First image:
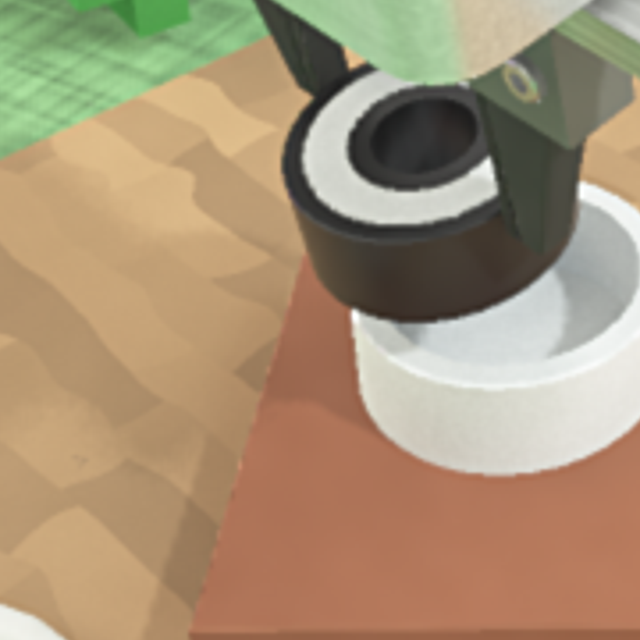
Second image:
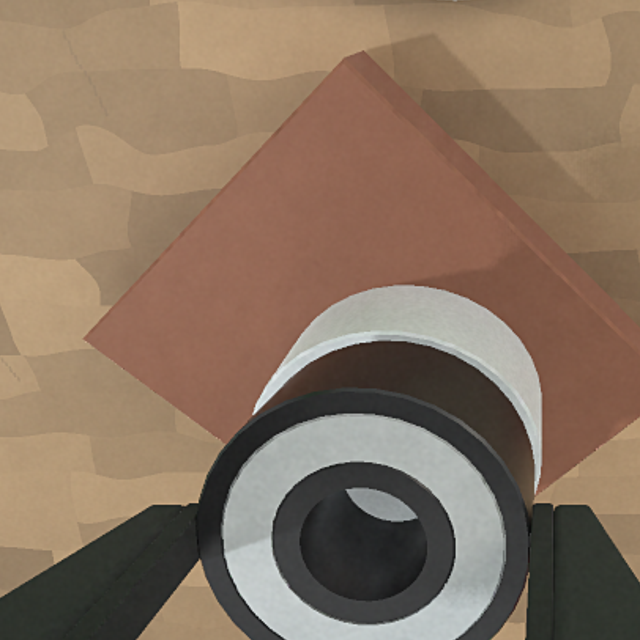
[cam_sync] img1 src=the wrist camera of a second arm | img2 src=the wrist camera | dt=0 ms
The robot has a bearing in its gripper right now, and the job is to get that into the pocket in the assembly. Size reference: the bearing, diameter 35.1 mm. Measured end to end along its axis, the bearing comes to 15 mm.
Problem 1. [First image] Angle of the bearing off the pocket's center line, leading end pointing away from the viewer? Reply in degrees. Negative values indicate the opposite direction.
6.5
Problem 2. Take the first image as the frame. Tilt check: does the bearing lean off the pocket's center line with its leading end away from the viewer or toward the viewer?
Away
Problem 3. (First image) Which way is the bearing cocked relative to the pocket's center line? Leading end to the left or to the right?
Right
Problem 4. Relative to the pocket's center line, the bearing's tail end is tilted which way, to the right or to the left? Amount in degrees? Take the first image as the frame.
6.7 deg left
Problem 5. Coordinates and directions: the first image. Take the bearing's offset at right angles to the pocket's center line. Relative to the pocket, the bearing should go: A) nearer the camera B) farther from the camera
B
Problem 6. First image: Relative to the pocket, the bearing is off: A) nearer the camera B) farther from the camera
A
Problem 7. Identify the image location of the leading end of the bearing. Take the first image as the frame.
[445, 216]
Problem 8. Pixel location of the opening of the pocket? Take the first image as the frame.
[511, 271]
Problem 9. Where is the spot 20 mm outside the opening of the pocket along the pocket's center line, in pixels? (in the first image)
[505, 154]
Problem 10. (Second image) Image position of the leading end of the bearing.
[395, 473]
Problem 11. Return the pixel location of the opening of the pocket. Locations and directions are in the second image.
[395, 461]
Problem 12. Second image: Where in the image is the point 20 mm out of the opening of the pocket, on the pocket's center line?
[363, 567]
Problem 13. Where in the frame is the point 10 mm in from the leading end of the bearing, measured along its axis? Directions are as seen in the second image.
[375, 519]
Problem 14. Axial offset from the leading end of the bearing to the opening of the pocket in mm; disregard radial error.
13 mm
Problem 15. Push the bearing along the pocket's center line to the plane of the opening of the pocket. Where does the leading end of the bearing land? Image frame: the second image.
[412, 415]
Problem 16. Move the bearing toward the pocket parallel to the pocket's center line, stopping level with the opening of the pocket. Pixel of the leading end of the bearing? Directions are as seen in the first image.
[450, 290]
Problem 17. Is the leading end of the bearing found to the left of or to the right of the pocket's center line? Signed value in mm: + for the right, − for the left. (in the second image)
0
